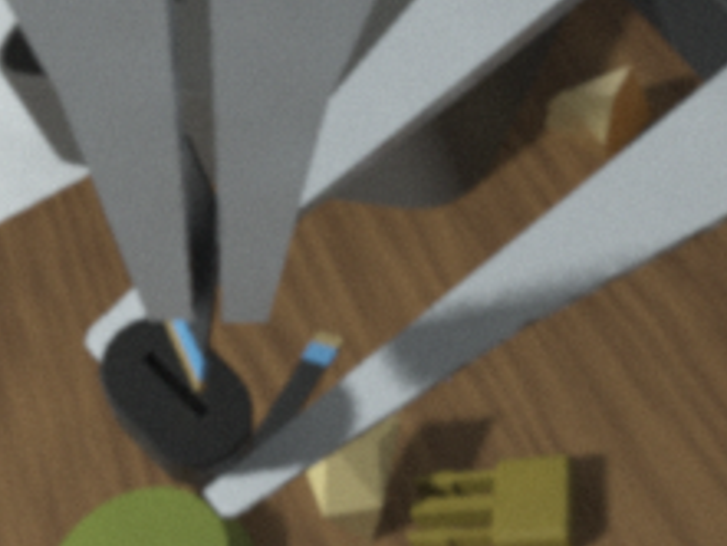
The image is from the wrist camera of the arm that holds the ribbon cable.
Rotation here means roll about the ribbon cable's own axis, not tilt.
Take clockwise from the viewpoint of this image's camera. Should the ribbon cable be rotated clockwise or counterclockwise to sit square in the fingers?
clockwise
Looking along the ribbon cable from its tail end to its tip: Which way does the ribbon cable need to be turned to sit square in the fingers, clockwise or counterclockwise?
clockwise
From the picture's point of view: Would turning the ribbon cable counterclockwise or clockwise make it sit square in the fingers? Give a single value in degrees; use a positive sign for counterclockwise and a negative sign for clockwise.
-25
